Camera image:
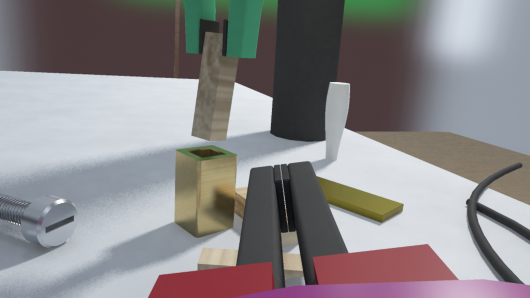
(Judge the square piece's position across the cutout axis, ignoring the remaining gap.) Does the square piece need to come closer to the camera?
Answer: Yes.

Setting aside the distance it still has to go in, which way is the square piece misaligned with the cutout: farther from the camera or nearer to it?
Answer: Farther

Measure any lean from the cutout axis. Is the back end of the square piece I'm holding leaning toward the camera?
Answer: No.

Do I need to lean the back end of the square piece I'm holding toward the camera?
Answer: Yes.

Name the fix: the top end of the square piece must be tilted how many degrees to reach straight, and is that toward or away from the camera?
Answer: 3.8 degrees toward the camera

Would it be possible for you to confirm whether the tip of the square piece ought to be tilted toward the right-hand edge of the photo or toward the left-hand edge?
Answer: It ought to be tilted toward the right-hand edge.

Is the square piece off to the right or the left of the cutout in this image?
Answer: The right

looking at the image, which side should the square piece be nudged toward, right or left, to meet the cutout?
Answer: left
